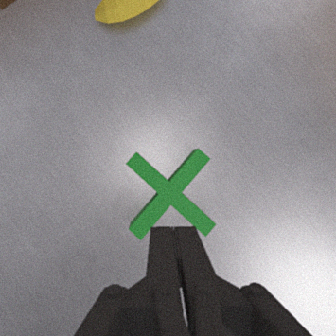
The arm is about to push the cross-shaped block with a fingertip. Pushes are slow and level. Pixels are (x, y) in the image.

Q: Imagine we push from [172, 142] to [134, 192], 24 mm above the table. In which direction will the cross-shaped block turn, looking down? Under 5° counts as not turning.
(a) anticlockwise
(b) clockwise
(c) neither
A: a
